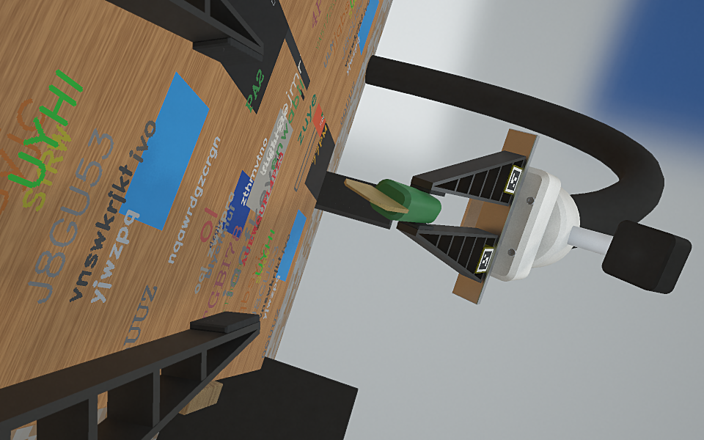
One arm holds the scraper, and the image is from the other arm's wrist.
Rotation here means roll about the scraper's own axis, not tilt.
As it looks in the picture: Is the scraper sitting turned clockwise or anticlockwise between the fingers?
Clockwise
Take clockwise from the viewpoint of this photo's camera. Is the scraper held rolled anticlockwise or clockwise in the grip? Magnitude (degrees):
13.2 degrees clockwise
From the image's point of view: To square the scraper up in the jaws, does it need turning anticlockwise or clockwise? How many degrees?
13.2 degrees anticlockwise
